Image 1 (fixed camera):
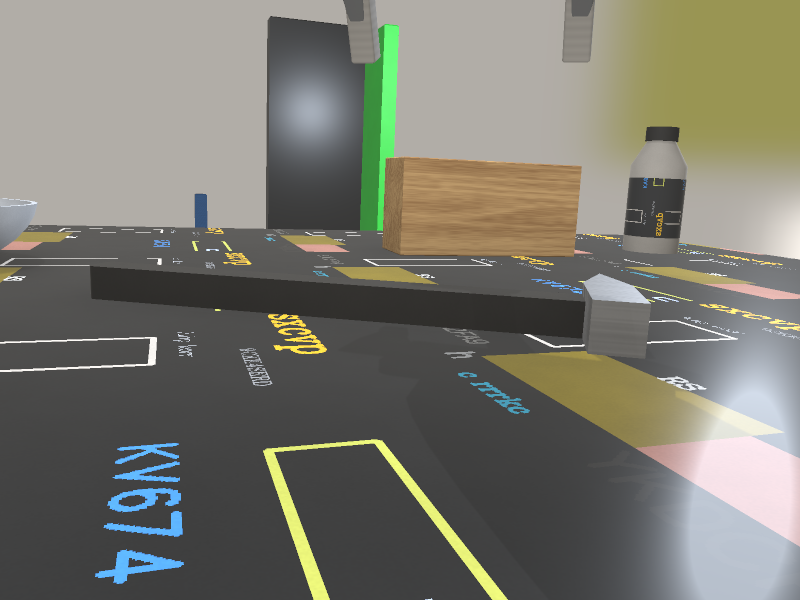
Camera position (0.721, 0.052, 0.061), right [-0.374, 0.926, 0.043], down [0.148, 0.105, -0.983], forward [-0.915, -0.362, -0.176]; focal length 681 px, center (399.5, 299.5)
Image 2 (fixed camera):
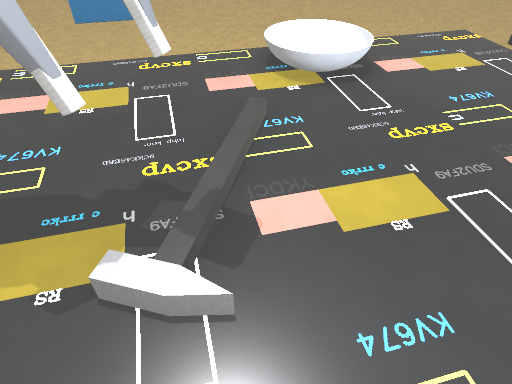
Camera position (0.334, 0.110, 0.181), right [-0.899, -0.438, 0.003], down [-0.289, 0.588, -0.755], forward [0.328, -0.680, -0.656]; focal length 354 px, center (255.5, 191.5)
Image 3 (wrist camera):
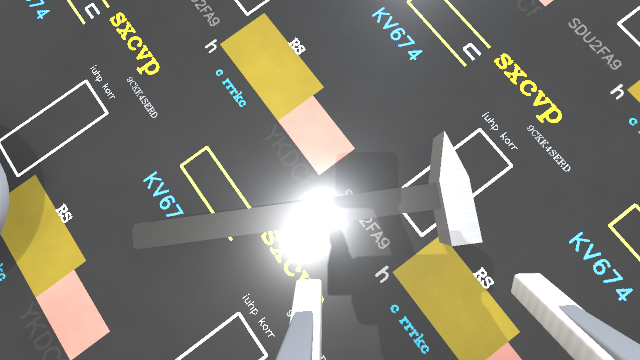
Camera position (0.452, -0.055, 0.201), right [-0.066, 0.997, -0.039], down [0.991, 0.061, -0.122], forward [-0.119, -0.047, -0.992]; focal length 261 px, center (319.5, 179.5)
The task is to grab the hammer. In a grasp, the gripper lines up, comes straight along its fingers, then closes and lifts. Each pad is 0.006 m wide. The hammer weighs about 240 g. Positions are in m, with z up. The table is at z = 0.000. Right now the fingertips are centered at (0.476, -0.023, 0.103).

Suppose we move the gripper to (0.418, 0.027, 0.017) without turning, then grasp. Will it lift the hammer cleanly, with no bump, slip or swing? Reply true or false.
true

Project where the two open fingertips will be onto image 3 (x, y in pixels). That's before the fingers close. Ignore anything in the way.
(402, 173) and (499, 169)

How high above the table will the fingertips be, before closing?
0.017 m

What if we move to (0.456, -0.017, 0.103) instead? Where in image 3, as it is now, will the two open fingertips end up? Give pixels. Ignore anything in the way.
(342, 233) and (528, 227)

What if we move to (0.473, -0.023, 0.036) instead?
(325, 252) and (435, 249)

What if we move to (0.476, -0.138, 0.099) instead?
(34, 261) and (200, 256)

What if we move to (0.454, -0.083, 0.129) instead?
(114, 218) and (351, 210)

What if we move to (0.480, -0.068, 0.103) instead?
(200, 289) and (384, 285)

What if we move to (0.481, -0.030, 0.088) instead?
(305, 288) and (468, 284)

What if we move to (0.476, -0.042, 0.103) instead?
(269, 283) and (456, 278)
